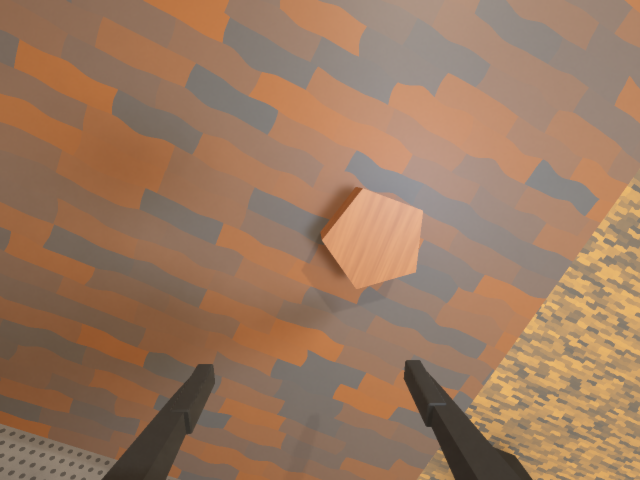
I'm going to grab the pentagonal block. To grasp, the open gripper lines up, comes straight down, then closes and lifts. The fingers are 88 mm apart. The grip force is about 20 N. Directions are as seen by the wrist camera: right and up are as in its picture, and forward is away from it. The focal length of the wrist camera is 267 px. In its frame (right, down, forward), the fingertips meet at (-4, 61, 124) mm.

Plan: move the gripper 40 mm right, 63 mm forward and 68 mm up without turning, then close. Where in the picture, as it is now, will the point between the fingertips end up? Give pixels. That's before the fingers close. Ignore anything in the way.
(371, 230)

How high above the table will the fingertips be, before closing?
10 mm

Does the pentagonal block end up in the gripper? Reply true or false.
true

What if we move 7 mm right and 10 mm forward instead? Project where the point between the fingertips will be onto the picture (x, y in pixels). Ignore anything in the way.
(325, 361)

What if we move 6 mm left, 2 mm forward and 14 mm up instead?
(297, 340)

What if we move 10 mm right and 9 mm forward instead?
(330, 362)

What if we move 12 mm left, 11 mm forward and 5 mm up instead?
(287, 351)

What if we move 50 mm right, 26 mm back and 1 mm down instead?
(443, 407)

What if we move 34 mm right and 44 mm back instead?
(419, 444)

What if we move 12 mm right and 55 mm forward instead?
(331, 331)

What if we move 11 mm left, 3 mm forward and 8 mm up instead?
(287, 351)
